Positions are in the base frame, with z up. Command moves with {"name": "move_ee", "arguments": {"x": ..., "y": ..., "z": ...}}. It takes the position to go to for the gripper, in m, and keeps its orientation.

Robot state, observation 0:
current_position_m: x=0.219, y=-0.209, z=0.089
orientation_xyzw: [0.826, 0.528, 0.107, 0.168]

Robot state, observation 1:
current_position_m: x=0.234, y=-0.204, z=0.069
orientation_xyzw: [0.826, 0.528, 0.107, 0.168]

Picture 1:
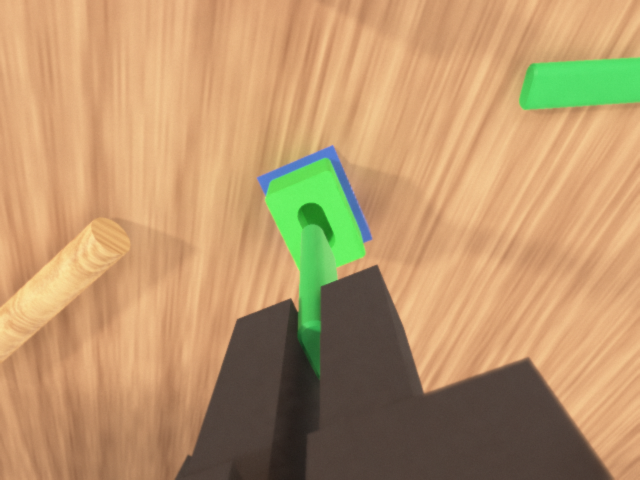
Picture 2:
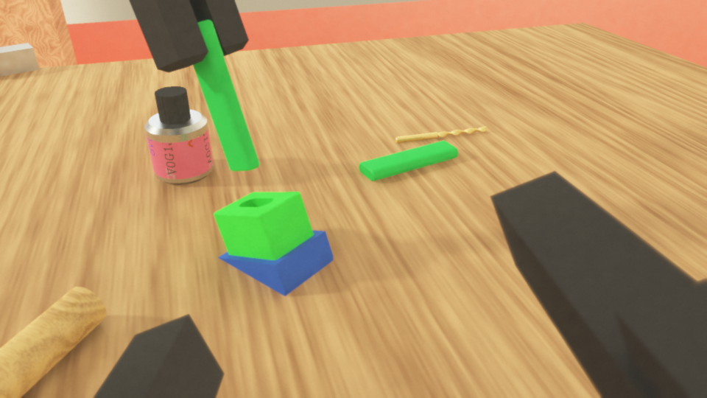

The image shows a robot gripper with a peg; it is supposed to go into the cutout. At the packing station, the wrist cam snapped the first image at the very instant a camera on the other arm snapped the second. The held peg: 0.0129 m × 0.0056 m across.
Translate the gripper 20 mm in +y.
{"name": "move_ee", "arguments": {"x": 0.234, "y": -0.184, "z": 0.069}}
